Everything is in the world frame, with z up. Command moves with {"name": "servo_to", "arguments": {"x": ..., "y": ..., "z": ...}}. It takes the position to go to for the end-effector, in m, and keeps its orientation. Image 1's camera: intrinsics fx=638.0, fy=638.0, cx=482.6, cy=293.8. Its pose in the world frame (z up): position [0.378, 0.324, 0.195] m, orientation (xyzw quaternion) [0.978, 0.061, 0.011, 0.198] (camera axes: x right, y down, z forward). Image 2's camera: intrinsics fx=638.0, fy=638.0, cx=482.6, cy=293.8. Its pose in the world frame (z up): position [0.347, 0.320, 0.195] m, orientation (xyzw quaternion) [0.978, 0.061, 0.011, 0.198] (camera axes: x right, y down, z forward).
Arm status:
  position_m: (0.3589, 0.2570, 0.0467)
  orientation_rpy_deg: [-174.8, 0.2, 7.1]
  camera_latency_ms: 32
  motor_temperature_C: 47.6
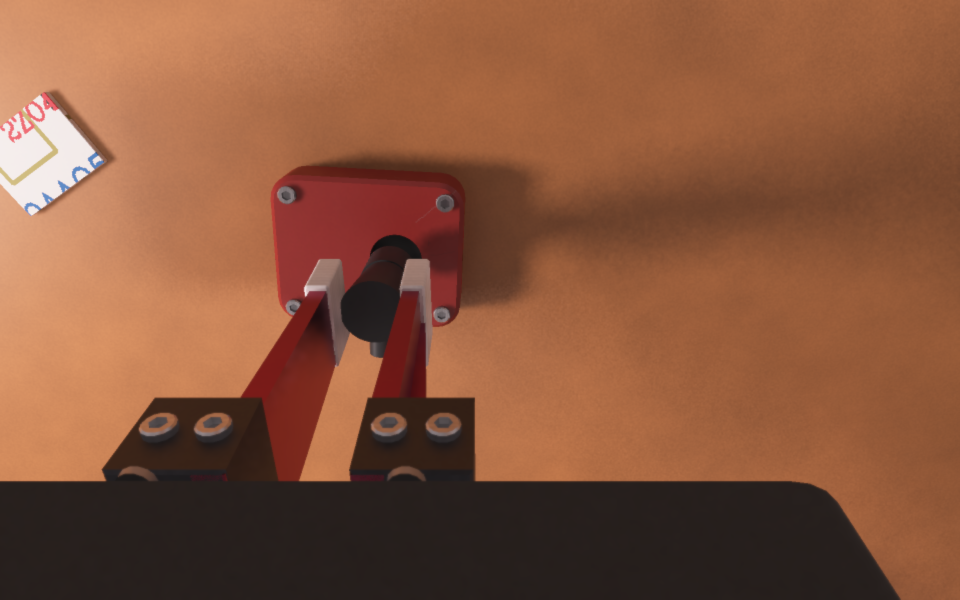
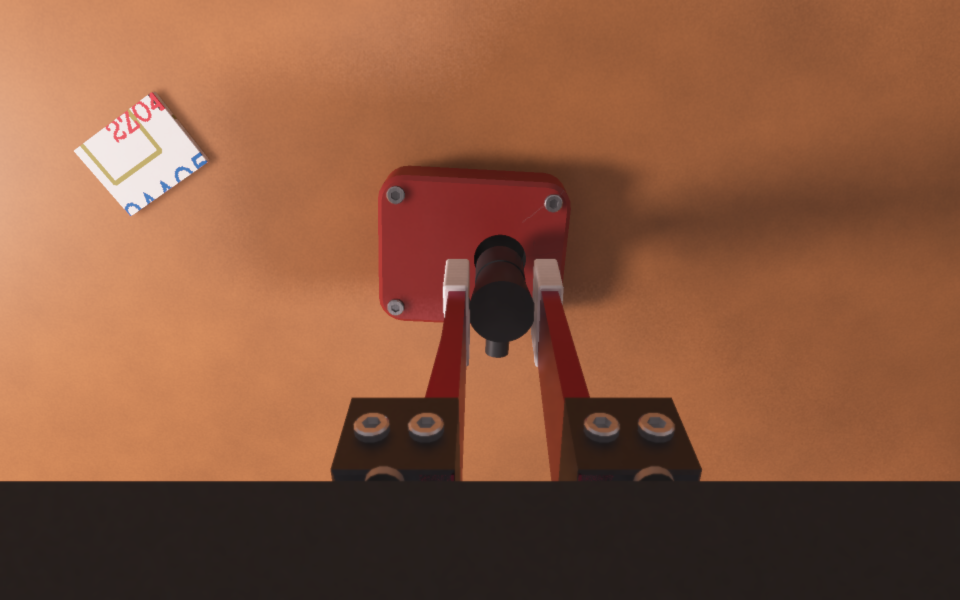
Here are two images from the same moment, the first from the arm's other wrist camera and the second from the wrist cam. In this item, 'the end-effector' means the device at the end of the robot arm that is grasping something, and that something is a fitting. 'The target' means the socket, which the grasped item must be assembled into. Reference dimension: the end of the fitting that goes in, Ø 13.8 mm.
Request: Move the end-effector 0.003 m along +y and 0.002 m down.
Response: {"name": "servo_to", "arguments": {"x": 0.3589, "y": 0.2600, "z": 0.0447}}
